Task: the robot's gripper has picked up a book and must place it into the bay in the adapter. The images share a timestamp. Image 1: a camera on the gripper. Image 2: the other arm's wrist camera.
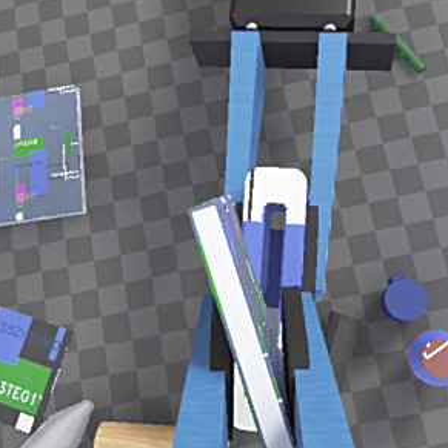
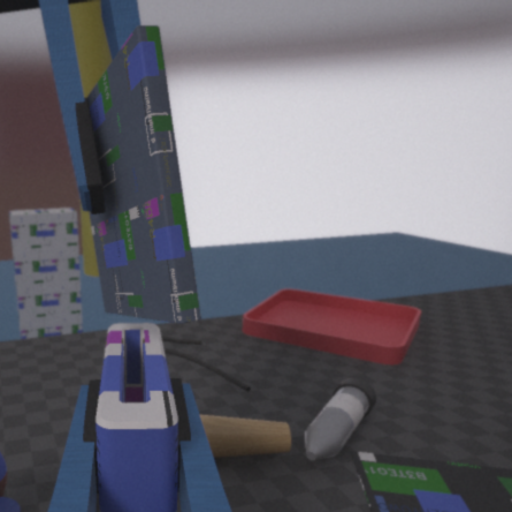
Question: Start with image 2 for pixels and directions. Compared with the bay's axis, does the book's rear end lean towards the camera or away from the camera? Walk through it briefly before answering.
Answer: If it were straight, the book would be seen about 74° from end-on
It's seen about 83° from end-on
Its rear end leans 83 - 74 = 9° away from the camera, so its leading end points towards the camera
So: Away
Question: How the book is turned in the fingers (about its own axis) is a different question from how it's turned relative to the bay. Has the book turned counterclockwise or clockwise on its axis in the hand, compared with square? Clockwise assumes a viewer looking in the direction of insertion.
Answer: Counterclockwise
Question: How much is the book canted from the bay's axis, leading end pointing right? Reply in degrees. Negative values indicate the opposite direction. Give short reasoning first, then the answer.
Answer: Leading end at [144, 315]
50 mm back along its center line: [122, 177]
If it were straight, that would be at [142, 173]
The difference has a component of 19.8 px left
At about 2.88 px/mm, that's 19.8 / 2.88 = 6.9 mm
Its rear end leans asin(6.9 / 50) = 8° that way, so its leading end points right
So: 8
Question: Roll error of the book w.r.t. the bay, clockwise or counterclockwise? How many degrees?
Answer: 21 degrees counterclockwise
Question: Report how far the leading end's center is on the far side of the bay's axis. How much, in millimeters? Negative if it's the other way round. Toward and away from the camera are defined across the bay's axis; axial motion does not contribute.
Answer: -1.2
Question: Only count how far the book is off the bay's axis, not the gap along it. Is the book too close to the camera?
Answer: Yes.
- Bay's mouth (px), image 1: [268, 302]
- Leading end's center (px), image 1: [252, 298]
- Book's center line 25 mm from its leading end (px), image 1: [252, 313]
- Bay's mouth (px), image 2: [133, 357]
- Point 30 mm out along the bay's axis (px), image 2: [132, 278]
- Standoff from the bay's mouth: 16.6 mm
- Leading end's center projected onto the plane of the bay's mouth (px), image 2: [144, 358]
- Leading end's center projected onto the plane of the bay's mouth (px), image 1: [258, 298]
